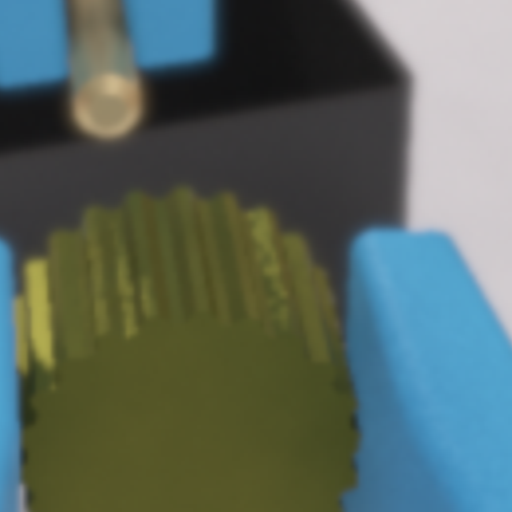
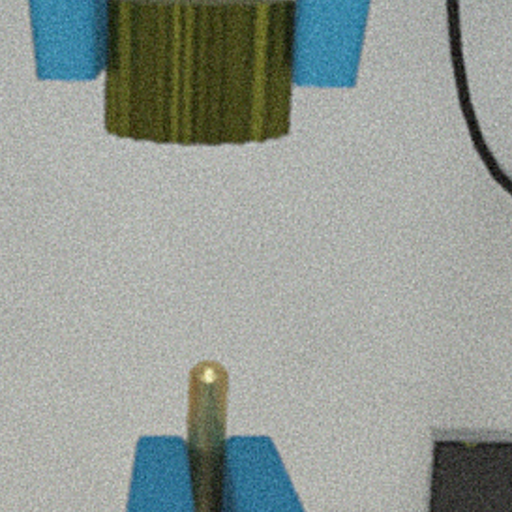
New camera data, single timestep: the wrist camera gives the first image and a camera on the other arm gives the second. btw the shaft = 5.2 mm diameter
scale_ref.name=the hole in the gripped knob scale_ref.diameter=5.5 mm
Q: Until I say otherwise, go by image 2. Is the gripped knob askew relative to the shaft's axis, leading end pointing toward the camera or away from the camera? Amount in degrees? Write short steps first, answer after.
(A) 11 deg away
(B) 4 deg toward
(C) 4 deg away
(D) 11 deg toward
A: Leading end at (196, 130)
10 mm back along its center line: (199, 44)
If it were straight, that would be at (199, 44)
The difference has a component of 1.0 px away from the camera
At about 1.41 px/mm, that's 1.0 / 1.41 = 0.7 mm
Its rear end leans asin(0.7 / 10) = 4° that way, so its leading end points toward the camera
So: B

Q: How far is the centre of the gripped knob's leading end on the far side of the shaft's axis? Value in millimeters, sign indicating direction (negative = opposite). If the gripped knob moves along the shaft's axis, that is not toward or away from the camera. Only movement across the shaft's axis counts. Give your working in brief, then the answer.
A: Image 2: leading end at (196, 130), shaft at (209, 365)
Image 1: leading end at (170, 327), shaft at (108, 111)
Let g be the gap along the axis, d the offset away from image 2's camera, and s the offset to the right in image 2
s ≈ -2.5 mm
In image 2 it looks 27.9 mm out along the axis: 0.91 g + 0.41 d = 27.9
In image 1 it looks 15.1 mm out along the axis: 0.41 g + 0.91 d - 0.07 s = 15.1
Solving: g = 29.2 mm, d = 3.2 mm
So: 3.2
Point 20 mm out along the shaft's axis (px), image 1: (123, 227)
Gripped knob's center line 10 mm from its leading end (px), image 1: (183, 413)
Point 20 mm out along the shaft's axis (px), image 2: (214, 213)
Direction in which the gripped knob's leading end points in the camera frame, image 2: [0.00, 0.94, 0.35]
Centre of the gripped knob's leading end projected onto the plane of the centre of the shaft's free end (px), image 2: (189, 354)
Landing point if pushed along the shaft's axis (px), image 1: (141, 145)

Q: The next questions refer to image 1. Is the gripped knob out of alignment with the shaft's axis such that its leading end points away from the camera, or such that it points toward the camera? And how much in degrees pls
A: Toward, 4 deg

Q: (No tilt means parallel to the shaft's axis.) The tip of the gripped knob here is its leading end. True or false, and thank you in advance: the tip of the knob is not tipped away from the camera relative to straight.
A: True
